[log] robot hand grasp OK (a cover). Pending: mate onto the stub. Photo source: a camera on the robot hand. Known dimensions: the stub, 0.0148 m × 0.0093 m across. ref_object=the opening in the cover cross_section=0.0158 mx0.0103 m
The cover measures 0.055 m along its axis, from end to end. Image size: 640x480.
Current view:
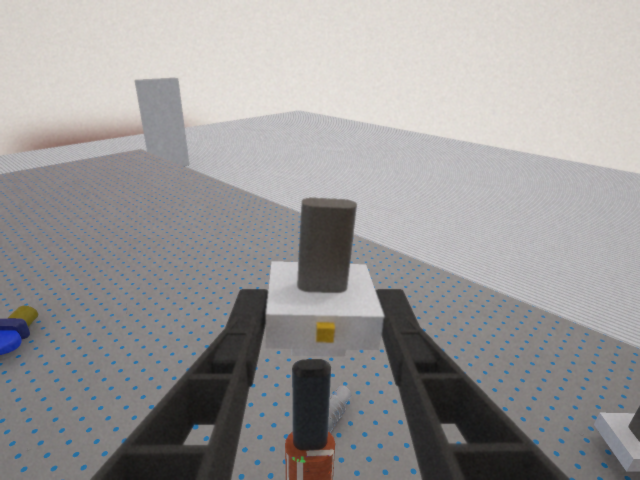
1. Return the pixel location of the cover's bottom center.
(317, 343)
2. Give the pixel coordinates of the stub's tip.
(311, 364)
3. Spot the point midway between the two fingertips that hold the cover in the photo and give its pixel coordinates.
(321, 299)
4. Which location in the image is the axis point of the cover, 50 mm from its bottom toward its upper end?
(328, 216)
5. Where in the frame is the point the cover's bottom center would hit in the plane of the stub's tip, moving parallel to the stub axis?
(316, 363)
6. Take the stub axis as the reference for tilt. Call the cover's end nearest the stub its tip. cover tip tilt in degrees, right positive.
-3
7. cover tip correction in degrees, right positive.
3
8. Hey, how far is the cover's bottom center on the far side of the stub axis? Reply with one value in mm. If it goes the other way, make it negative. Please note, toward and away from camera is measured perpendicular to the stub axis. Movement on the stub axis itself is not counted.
1
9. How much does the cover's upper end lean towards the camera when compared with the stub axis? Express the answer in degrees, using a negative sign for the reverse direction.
-3
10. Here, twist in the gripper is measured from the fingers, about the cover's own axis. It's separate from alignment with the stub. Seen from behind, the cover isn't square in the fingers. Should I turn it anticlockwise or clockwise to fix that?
clockwise
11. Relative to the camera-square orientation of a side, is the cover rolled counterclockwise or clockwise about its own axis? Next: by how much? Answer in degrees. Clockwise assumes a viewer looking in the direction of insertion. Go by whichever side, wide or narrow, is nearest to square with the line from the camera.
counterclockwise, 6 deg
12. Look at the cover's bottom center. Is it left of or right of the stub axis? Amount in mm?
right, 2 mm
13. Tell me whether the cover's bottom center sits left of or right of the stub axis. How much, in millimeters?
right, 2 mm
